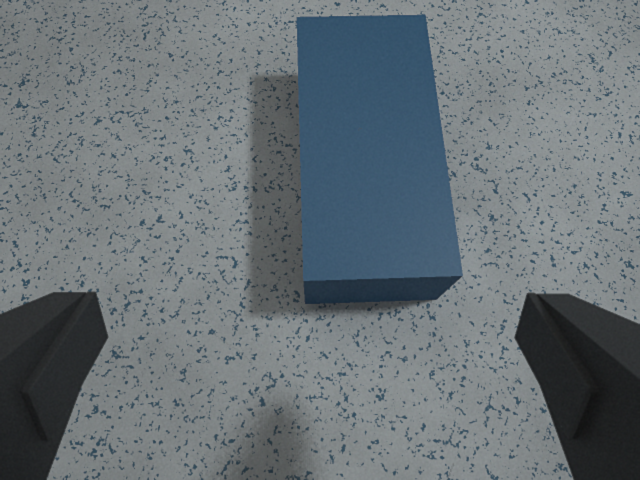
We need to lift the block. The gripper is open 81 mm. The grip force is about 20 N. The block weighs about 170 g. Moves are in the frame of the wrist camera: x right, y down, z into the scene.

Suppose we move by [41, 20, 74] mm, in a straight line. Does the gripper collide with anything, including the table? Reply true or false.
false
